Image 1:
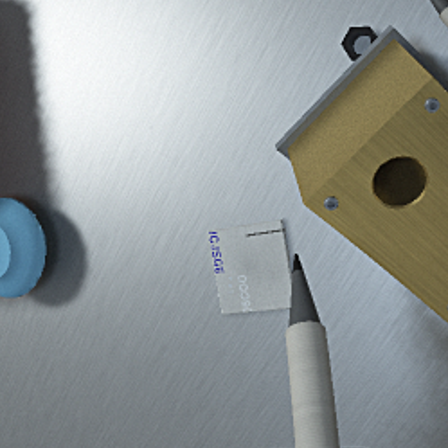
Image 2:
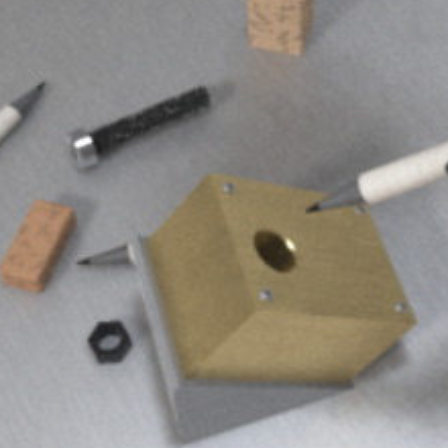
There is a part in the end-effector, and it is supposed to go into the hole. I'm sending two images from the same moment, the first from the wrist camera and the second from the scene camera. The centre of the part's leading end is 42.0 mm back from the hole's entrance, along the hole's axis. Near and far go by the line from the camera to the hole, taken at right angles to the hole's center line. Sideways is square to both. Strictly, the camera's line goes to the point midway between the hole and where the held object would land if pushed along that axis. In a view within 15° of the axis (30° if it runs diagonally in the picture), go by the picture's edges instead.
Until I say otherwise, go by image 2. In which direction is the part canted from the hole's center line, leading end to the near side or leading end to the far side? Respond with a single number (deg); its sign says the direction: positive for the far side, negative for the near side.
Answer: -2

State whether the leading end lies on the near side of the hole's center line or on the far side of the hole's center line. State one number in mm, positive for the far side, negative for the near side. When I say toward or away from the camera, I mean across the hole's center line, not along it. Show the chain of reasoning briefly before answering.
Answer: Image 2: leading end at (306, 211), hole at (275, 250)
Image 1: leading end at (296, 254), hole at (400, 183)
Let g be the gap along the axis, d the offset away from image 2's camera, and s the offset downward in image 2
s ≈ -1.9 mm
In image 2 it looks 12.7 mm out along the axis: 0.81 g + 0.59 d = 12.7
In image 1 it looks -27.6 mm across the axis (right is positive): 0.8 d - 0.6 s = -27.6
Solving: g = 41.8 mm, d = -35.9 mm
Answer: -35.9

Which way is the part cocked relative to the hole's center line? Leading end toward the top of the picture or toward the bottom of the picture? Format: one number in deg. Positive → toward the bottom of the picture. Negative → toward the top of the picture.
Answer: -21
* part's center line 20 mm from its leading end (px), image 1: (306, 335)
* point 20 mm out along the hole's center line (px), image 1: (420, 219)
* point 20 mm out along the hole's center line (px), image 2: (314, 212)
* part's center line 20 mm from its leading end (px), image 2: (370, 187)
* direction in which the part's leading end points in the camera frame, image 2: [-0.85, 0.34, 0.40]
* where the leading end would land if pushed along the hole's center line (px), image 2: (216, 299)
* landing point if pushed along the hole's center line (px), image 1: (275, 170)

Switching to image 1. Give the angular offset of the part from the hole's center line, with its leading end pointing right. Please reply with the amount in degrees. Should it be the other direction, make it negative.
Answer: 8

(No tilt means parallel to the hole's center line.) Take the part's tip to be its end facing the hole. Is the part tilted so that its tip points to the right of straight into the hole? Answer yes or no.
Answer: yes

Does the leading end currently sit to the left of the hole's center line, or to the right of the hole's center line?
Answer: left

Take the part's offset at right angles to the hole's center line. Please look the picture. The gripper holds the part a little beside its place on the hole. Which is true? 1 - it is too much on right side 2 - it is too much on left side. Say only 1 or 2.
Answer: 2
